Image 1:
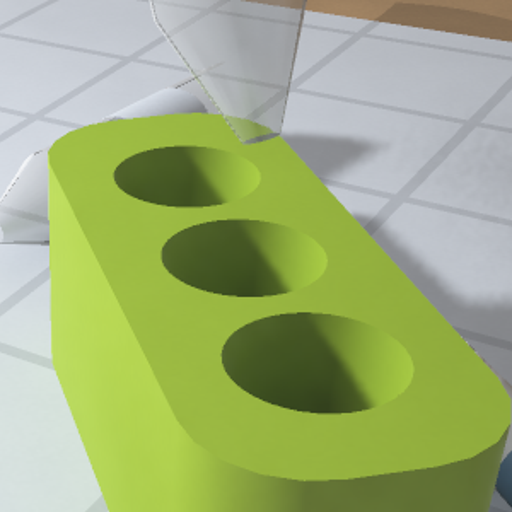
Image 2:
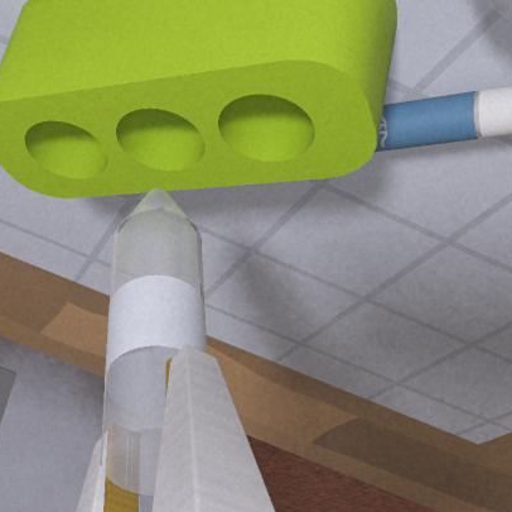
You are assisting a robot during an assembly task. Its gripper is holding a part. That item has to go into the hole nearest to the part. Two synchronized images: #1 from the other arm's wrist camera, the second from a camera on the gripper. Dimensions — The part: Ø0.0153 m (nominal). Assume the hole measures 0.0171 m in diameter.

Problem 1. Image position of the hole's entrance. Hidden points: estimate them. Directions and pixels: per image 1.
x=243, y=256
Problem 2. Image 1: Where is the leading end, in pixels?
x=261, y=138
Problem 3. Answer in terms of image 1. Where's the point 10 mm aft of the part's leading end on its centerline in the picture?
x=240, y=37
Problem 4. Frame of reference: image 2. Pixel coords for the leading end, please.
x=157, y=196
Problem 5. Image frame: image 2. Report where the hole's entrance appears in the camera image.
x=160, y=140
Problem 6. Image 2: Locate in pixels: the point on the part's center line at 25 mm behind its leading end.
x=157, y=289
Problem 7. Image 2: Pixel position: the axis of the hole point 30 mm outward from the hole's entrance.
x=120, y=275
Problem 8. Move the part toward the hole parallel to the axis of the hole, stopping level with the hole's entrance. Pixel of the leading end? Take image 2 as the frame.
x=172, y=145
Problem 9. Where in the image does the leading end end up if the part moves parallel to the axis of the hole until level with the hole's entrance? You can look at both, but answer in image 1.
x=251, y=246
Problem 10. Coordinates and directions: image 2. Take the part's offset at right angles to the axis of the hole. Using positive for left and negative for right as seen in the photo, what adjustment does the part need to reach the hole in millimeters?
+2 mm
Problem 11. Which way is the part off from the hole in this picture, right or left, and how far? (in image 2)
Right, 2 mm
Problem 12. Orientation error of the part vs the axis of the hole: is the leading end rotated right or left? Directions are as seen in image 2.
Left
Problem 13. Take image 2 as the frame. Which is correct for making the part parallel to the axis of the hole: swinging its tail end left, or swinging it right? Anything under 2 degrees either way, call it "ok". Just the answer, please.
Left
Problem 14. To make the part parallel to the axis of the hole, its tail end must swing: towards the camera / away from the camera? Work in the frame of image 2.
Away
